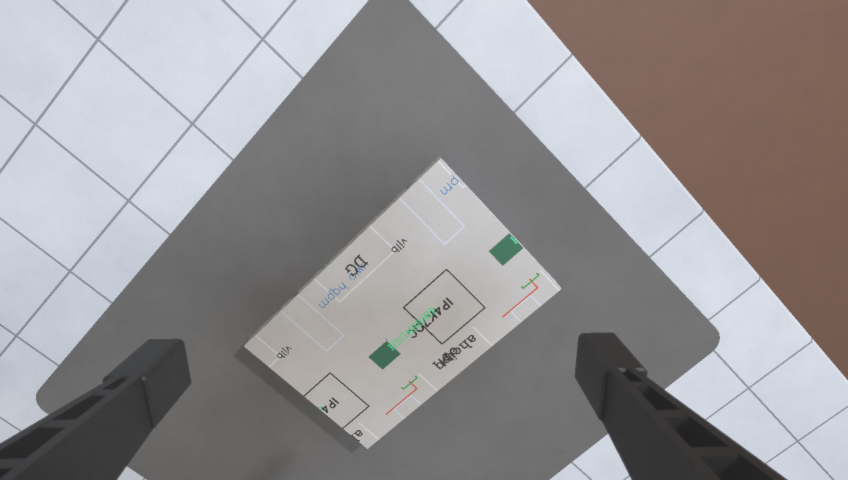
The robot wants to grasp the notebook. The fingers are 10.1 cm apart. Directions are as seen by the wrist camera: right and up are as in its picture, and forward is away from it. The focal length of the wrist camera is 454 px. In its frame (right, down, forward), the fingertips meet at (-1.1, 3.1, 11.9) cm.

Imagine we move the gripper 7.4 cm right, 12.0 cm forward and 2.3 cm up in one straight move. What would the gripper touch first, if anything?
Nothing

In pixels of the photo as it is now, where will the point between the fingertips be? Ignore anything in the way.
(544, 255)
